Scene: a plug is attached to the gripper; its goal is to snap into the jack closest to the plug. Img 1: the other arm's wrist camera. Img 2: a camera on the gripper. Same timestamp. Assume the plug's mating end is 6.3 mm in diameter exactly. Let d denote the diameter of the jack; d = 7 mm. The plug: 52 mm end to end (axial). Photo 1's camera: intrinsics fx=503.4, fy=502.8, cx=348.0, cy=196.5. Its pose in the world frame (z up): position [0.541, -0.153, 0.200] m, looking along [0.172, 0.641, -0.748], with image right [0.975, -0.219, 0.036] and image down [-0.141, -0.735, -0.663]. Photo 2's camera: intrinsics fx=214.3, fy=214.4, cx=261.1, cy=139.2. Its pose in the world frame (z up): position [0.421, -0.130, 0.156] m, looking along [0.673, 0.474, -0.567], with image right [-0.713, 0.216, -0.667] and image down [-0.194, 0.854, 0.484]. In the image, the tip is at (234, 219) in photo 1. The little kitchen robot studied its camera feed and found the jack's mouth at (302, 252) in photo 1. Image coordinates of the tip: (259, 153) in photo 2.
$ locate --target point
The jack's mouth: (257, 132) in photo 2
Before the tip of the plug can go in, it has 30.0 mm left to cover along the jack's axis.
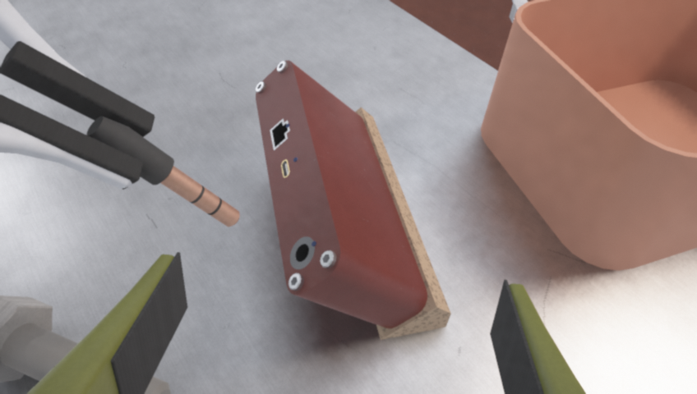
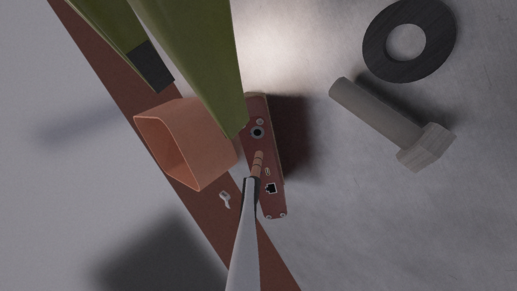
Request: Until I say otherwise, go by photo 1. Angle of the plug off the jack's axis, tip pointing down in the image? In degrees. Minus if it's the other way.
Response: 8
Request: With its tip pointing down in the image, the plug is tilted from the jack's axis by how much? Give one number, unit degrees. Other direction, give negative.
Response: 8
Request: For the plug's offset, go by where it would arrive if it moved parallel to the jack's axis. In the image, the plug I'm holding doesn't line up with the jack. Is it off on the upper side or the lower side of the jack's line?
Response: upper
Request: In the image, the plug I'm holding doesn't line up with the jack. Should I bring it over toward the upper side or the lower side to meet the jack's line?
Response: lower
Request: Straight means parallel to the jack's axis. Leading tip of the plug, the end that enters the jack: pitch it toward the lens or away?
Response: Toward the lens
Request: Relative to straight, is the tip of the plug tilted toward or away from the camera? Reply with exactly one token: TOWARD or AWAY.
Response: AWAY
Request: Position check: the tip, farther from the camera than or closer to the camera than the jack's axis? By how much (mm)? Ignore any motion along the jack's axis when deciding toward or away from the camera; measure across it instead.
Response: 3.1 mm farther
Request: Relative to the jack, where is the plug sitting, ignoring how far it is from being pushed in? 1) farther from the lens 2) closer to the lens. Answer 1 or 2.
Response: 1
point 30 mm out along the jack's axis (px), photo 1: (237, 224)
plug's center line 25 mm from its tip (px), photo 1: (175, 180)
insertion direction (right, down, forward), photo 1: [0.64, 0.39, 0.66]
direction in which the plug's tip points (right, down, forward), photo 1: [0.55, 0.50, 0.67]
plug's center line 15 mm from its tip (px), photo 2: (256, 166)
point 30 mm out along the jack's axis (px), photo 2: (256, 150)
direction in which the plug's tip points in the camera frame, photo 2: [0.11, -0.56, 0.82]
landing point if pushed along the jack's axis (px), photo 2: (259, 135)
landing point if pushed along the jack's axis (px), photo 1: (298, 248)
